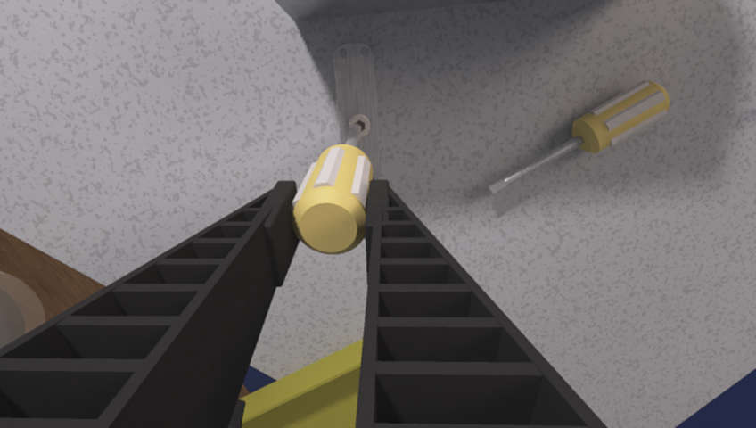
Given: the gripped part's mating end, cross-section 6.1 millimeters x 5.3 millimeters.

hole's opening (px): (359, 126)
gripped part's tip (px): (356, 128)
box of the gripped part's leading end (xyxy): [351, 123, 361, 133]
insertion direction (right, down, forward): [-0.07, -0.35, 0.93]
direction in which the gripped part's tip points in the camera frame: [0.03, -0.48, 0.88]
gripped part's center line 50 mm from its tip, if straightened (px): (359, 143)
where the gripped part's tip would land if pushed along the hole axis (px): (356, 127)
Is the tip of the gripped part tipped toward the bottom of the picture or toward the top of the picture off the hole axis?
up
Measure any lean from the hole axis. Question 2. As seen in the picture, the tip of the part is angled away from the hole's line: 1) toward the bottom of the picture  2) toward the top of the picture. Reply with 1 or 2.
2
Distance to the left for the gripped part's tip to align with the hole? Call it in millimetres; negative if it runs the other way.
-2.1
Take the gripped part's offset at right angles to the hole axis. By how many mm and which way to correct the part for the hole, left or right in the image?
2.1 mm right
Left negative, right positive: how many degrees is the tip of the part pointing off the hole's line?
6°
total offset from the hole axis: 2.2 mm
